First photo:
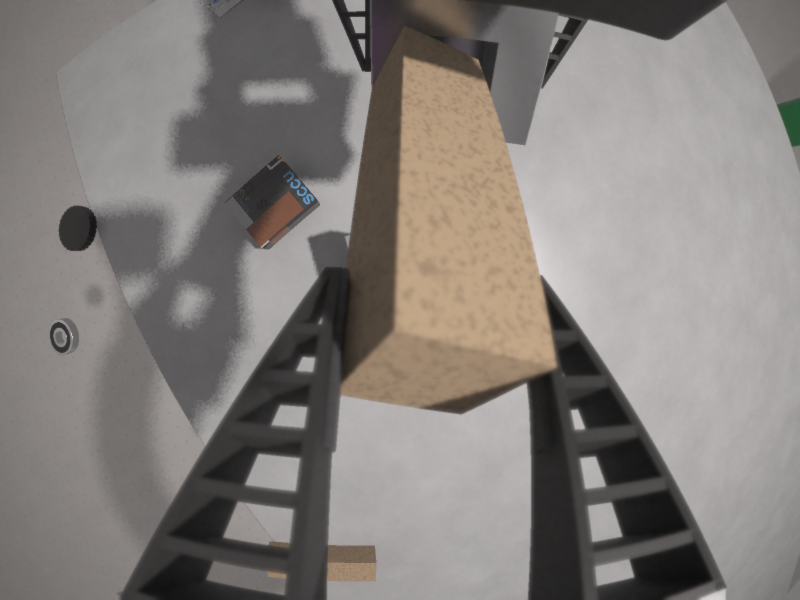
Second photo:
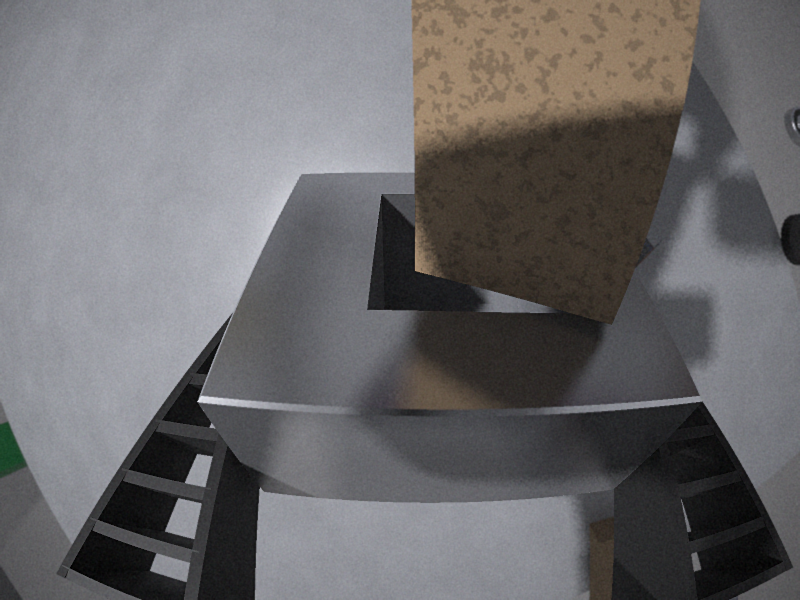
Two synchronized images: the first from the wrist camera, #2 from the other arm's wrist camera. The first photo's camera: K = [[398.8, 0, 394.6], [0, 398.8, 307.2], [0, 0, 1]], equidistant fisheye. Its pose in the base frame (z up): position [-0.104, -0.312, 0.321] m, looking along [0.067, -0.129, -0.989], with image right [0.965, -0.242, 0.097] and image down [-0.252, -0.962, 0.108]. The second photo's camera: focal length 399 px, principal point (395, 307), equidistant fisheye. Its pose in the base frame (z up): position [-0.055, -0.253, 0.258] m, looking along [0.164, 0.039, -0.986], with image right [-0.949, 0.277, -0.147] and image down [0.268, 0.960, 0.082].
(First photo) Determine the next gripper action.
Turn the held peg 23° anticlockwise, as seen from its rear end. Move the held peg 8.1 mm to the right and 2.2 mm further from the camera. Then push it straight in.

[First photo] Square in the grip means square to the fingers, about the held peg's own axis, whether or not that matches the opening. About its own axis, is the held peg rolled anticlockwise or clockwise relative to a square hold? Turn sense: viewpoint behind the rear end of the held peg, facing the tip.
clockwise
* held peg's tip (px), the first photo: (423, 73)
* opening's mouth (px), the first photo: (448, 77)
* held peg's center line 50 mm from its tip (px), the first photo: (429, 160)
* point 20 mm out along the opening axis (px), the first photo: (451, 103)
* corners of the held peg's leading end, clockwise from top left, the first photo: (404, 25), (478, 60), (440, 117), (371, 89)
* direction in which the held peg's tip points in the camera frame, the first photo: [0.03, -0.85, 0.52]
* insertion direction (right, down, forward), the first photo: [0.06, -0.84, 0.54]
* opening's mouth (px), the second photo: (475, 242)
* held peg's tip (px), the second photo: (529, 244)
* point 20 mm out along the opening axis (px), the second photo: (490, 115)
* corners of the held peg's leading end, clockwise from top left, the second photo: (471, 192), (612, 226), (611, 324), (415, 270)
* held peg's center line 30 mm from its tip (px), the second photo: (557, 41)
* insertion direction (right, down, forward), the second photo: [0.00, 0.72, 0.69]
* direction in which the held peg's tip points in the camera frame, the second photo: [0.03, 0.74, 0.67]
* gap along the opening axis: 0.8 mm
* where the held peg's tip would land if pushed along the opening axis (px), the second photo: (528, 248)
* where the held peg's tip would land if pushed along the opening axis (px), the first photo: (423, 73)

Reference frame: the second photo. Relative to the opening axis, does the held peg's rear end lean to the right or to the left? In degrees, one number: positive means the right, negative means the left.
-2
